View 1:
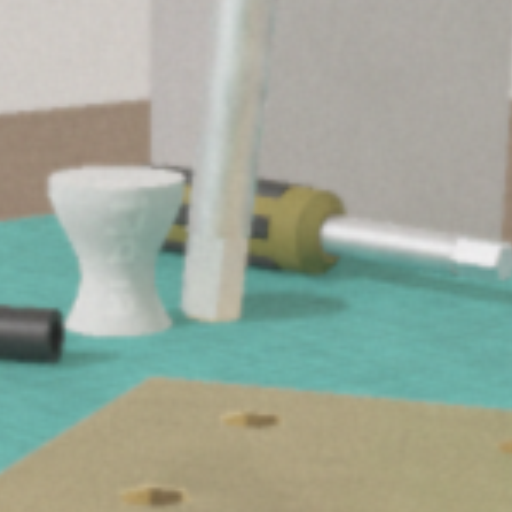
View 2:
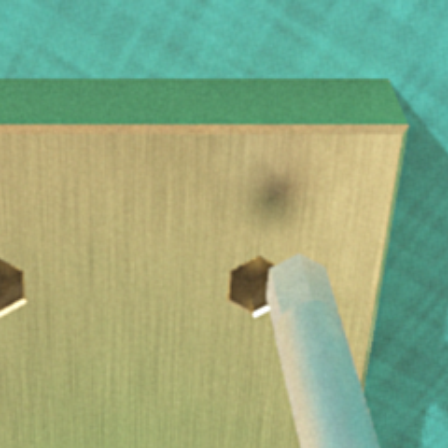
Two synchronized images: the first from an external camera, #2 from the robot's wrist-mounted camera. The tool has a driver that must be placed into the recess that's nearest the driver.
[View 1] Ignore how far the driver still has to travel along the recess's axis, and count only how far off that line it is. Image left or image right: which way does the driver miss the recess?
Image left
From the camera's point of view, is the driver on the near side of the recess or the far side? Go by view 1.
The far side.
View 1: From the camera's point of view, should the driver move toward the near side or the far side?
Toward the near side.
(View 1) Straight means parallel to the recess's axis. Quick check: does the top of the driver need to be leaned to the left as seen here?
Yes.
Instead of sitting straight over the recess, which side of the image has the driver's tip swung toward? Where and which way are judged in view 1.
Left
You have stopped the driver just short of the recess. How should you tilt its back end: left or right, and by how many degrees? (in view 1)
Left, 6°
